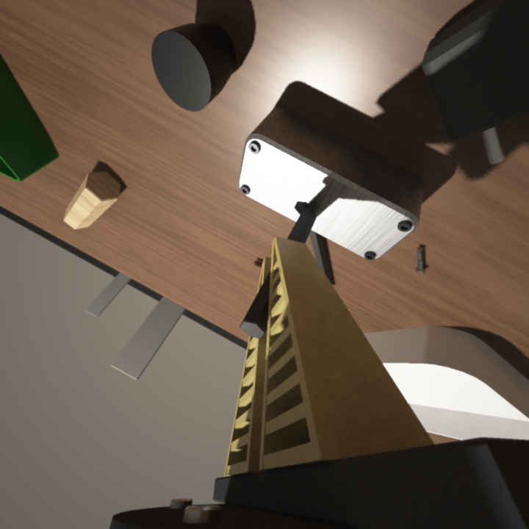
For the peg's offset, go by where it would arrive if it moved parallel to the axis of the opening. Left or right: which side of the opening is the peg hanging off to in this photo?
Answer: right
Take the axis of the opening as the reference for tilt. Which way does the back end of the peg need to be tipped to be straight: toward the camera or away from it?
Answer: The back end needs to be tipped away from the camera.
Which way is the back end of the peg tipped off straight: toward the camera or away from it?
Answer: The back end is tipped toward the camera.
